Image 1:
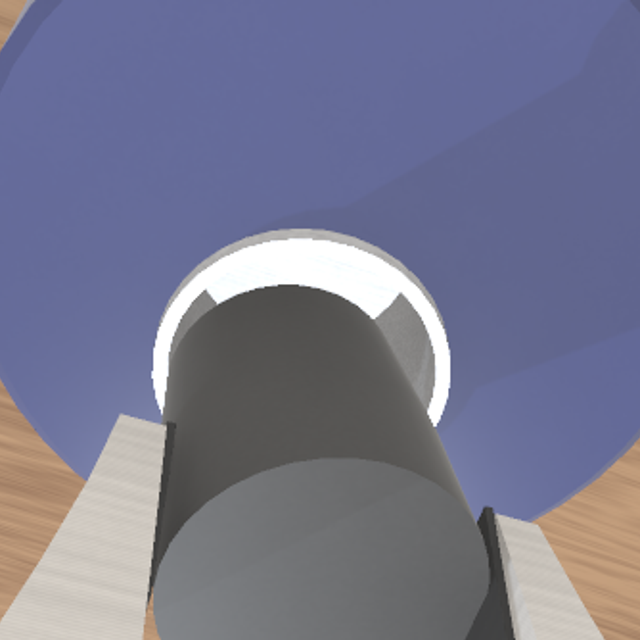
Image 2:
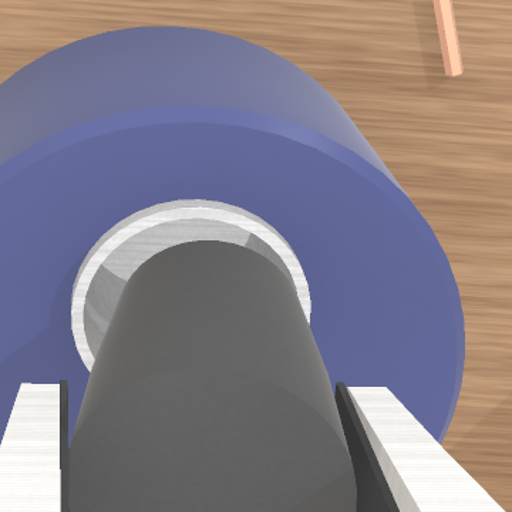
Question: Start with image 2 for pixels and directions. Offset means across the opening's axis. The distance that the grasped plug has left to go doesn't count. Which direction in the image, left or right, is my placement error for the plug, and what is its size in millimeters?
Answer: Right, 2.4 mm
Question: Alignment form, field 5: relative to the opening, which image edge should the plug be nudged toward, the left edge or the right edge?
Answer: Left edge
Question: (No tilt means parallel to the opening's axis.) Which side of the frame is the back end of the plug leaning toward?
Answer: Left
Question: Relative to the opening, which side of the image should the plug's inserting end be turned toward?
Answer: Left
